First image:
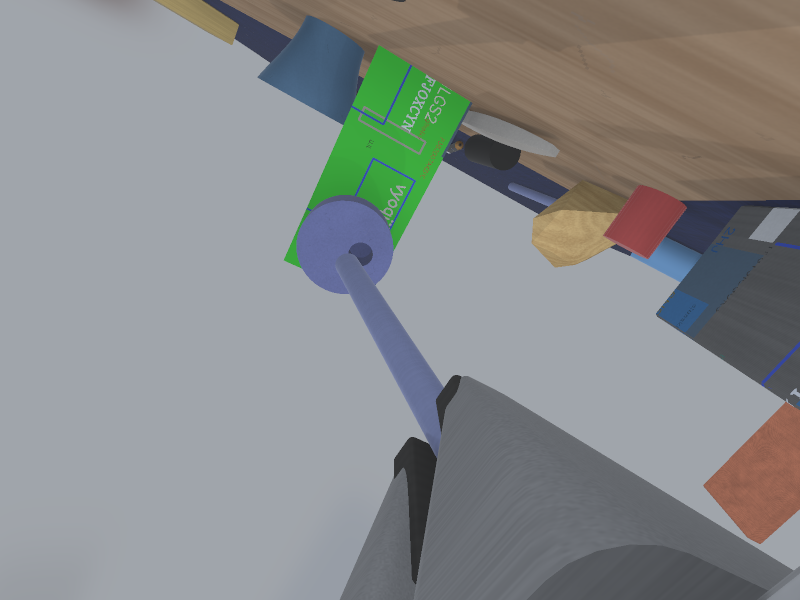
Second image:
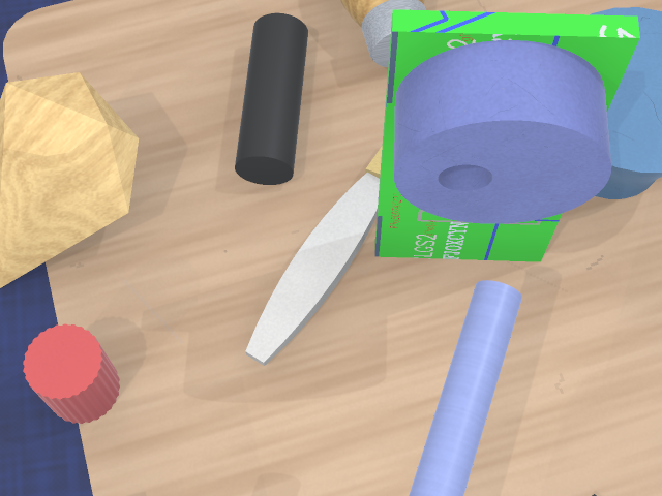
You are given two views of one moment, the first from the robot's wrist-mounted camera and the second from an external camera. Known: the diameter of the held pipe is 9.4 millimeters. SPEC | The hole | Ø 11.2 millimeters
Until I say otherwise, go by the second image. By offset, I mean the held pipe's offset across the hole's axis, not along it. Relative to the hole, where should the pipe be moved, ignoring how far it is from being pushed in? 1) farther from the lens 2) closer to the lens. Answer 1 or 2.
2
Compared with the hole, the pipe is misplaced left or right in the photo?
Right
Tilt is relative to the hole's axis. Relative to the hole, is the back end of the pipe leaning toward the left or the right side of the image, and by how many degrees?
Toward the left side, 17 degrees
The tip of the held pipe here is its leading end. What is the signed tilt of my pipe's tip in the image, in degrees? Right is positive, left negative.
17°
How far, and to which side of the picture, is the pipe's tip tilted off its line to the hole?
17° to the right
